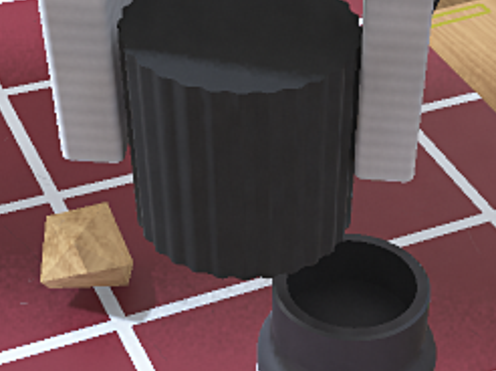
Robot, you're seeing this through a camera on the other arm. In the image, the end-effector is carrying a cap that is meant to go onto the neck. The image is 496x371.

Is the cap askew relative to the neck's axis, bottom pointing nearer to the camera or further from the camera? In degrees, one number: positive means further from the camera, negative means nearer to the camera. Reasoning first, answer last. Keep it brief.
Bottom at (245, 209)
30 mm back along its center line: (242, 33)
If it were straight, that would be at (242, 33)
The difference has a component of 0.0 px further from the camera
At about 3.85 px/mm, that's 0.0 / 3.85 = 0.0 mm
Its rear end leans asin(0.0 / 30) = 0° that way
=> 0
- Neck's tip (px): (352, 282)
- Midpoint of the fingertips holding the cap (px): (245, 134)
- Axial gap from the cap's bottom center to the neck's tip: 14.1 mm
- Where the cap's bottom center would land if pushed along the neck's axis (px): (246, 277)
